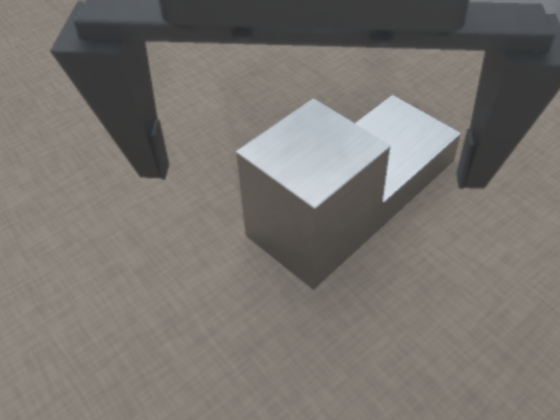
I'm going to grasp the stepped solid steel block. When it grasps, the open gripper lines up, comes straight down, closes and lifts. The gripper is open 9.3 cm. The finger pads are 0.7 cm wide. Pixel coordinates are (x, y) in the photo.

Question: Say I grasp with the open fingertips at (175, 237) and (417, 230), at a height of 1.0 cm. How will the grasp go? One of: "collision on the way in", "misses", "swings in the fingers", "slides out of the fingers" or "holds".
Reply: slides out of the fingers
